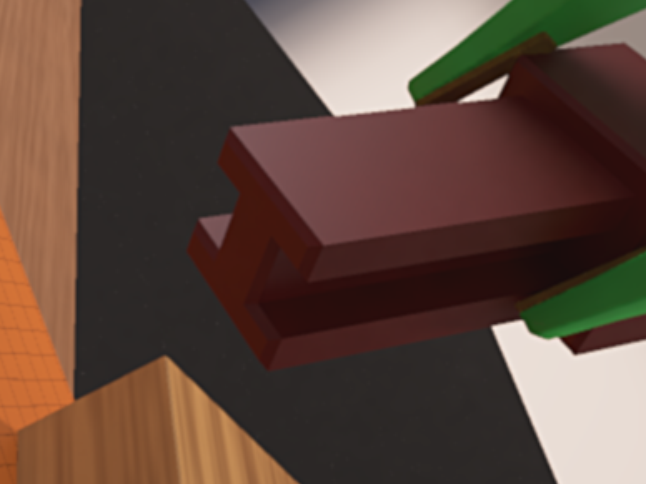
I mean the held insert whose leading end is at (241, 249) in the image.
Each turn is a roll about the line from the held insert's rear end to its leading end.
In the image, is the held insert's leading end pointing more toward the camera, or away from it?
Toward

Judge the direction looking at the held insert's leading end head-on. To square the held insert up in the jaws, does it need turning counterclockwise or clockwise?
Clockwise

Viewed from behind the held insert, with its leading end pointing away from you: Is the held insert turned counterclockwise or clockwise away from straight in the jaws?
Clockwise

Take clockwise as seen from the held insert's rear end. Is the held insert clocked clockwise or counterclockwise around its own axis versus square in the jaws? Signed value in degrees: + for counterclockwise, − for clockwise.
-18
